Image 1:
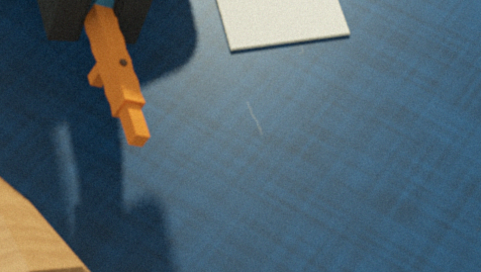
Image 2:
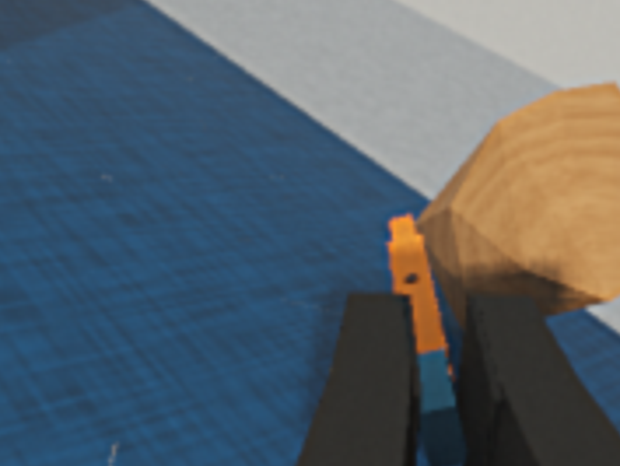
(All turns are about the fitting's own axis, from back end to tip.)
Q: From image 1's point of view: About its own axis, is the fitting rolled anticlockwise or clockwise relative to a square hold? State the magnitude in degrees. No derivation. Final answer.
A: Clockwise, 16°

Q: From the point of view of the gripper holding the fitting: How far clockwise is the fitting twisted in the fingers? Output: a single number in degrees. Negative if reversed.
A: -16
